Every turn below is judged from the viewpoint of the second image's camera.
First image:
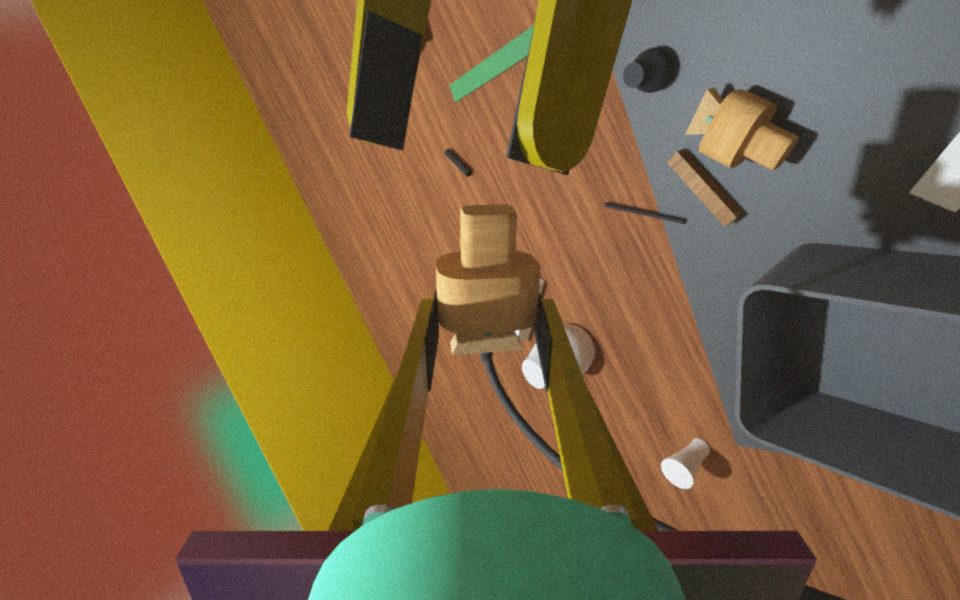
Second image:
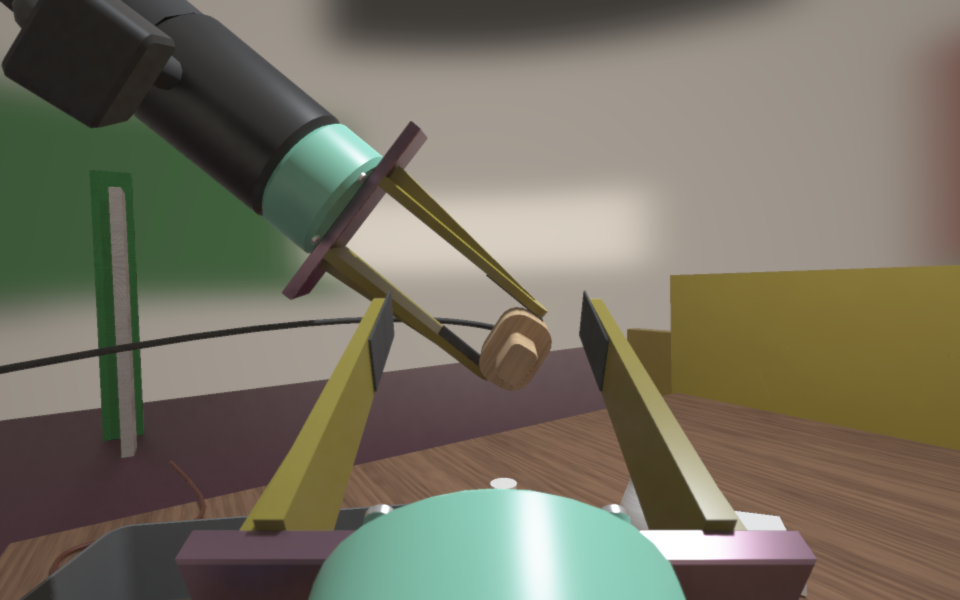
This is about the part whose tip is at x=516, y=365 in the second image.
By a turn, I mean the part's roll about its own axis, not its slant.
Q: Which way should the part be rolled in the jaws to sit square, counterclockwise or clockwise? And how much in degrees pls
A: clockwise, 7°

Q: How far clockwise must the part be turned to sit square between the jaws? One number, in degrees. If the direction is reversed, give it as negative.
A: 7
